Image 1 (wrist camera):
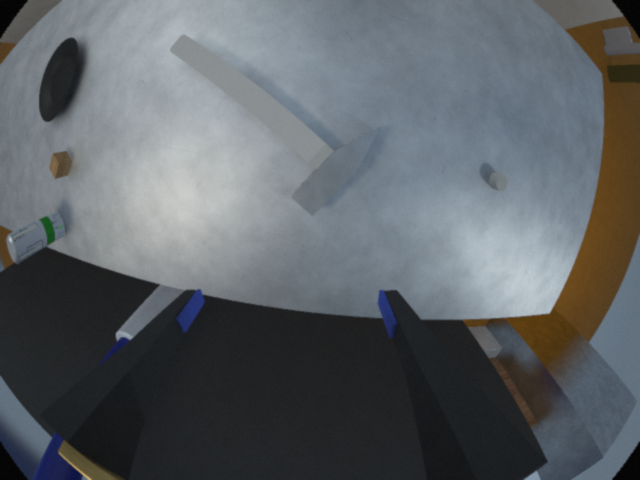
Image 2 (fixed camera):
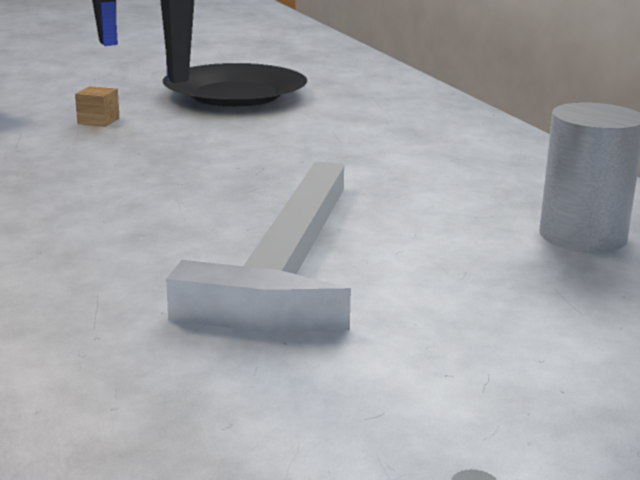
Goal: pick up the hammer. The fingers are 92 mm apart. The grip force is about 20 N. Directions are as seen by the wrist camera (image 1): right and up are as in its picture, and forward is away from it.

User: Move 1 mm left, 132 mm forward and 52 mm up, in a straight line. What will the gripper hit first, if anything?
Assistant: Nothing
